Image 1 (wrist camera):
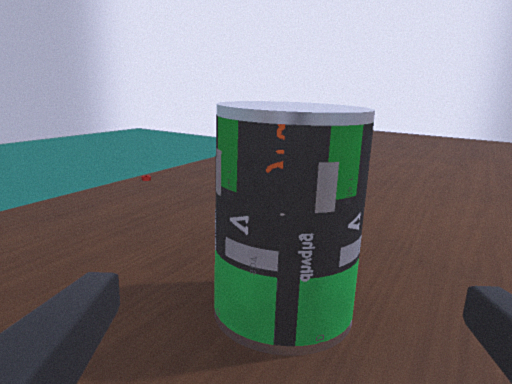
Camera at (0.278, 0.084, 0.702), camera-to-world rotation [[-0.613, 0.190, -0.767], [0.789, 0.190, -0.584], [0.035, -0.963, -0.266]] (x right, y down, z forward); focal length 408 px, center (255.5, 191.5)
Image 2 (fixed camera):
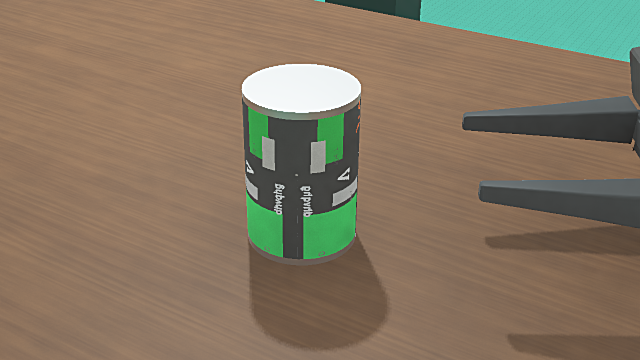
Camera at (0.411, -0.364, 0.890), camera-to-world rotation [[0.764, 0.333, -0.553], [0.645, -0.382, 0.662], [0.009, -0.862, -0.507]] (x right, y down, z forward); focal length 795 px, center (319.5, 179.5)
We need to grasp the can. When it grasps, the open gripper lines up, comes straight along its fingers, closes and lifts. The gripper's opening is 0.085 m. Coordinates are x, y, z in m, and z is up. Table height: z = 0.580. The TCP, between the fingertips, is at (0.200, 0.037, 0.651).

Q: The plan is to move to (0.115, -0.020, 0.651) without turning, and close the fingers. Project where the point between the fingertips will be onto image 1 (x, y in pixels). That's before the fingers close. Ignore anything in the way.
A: (289, 188)

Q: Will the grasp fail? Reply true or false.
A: false

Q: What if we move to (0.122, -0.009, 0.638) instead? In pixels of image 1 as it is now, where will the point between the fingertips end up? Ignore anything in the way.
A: (299, 222)
